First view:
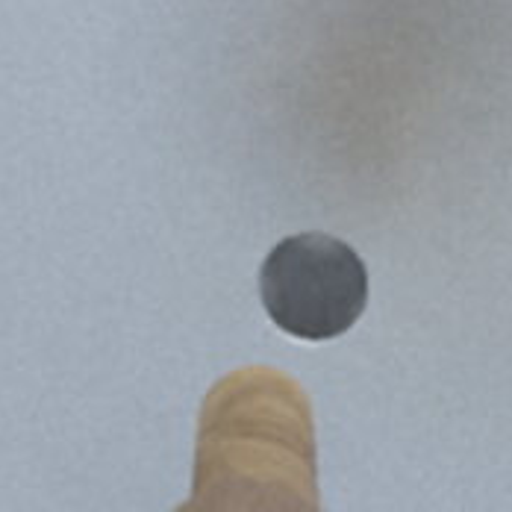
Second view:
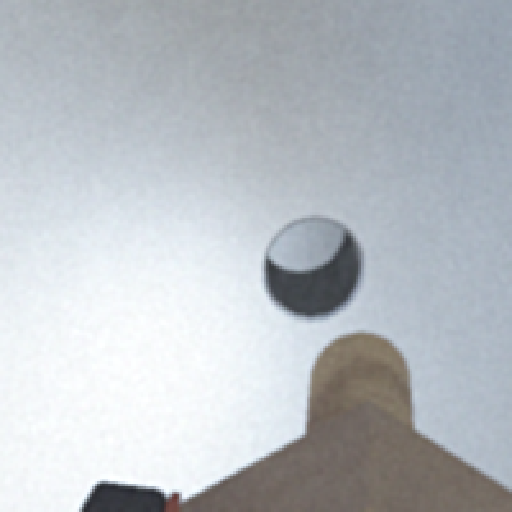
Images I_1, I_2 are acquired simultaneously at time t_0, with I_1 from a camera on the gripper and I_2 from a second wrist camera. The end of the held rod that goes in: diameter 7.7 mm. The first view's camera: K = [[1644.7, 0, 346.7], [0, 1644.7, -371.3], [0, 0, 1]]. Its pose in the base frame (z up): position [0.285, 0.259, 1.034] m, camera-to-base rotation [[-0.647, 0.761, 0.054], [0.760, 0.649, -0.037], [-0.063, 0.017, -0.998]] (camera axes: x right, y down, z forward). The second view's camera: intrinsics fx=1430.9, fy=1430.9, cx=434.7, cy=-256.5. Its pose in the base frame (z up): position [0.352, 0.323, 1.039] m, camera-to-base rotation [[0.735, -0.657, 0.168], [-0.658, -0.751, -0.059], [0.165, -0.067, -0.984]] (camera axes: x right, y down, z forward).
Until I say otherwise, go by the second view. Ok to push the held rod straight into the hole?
Not yet. Tilt the held rod's tail end 7° right, pivoting on its leading end. Shift the held rod 1 mm left and 2 mm toward the camera. Then guide it straight in.

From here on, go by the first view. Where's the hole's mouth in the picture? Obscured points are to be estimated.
(313, 288)

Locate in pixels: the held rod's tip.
(255, 420)

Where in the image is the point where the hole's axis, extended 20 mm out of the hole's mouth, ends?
(288, 410)

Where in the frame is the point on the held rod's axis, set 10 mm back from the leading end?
(254, 495)

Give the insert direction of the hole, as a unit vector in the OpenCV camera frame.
[0.06, -0.02, 1.00]

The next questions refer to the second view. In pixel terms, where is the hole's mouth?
(313, 269)

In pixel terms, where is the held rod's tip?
(360, 380)

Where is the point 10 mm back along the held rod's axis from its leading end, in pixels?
(359, 439)

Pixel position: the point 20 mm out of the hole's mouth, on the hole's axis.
(334, 344)

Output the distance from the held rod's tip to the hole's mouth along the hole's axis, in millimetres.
24

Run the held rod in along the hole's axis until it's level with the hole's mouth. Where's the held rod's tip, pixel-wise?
(330, 284)

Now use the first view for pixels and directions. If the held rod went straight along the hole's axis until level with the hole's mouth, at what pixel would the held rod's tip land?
(291, 272)

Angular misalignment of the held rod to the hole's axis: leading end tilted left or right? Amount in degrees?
6° left

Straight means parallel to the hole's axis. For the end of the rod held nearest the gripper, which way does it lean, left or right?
right
